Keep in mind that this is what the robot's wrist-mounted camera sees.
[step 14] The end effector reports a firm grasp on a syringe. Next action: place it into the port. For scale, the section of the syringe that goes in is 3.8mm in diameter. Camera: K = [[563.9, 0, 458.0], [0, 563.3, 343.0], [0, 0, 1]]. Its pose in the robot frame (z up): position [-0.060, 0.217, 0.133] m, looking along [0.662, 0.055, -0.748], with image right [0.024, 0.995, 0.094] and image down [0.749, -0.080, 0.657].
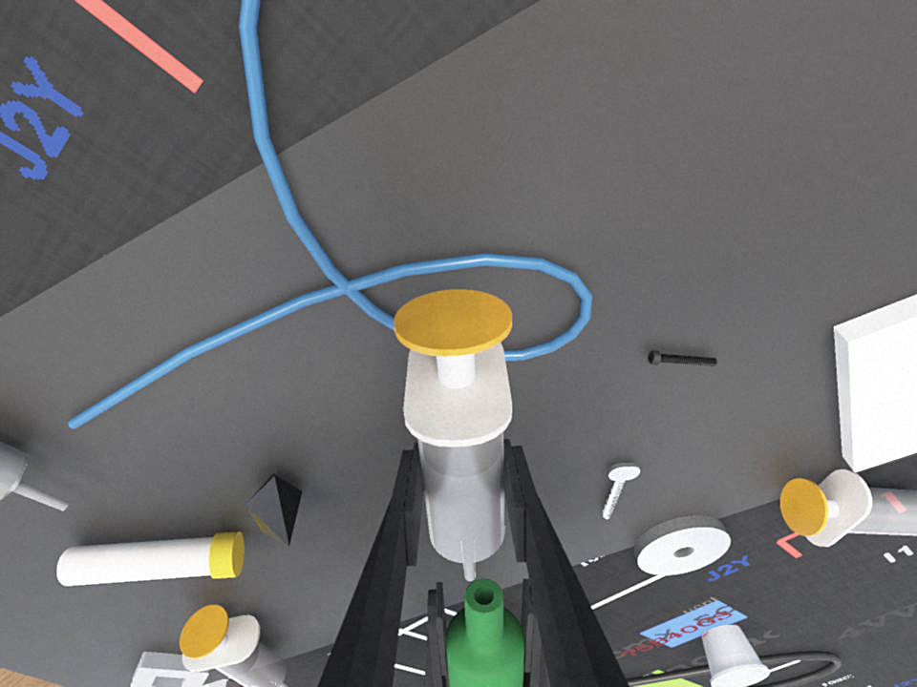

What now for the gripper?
Move the syringe 4 mm to the right. Then guide it straight in.

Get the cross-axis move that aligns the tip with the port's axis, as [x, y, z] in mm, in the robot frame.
[0.0, 3.8, 0.1]

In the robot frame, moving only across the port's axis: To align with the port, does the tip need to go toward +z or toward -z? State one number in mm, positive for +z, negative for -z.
0

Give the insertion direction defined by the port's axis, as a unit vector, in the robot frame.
[0.99, 0.00, 0.14]

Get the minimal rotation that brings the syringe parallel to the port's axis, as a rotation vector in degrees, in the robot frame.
[0, 0, -1]

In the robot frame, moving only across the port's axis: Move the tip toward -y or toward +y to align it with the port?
+y

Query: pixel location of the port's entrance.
(483, 595)

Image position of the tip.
(470, 576)

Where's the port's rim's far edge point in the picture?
(483, 586)

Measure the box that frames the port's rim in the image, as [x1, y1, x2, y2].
[473, 586, 494, 605]

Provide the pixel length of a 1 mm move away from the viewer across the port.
3.2

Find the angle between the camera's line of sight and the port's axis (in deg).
32

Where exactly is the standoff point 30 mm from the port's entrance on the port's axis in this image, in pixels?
(482, 528)

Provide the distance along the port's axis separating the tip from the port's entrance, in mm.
10

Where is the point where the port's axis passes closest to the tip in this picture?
(483, 575)

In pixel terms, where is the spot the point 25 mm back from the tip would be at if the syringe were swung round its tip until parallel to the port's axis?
(467, 517)

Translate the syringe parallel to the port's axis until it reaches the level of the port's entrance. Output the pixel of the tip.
(471, 596)
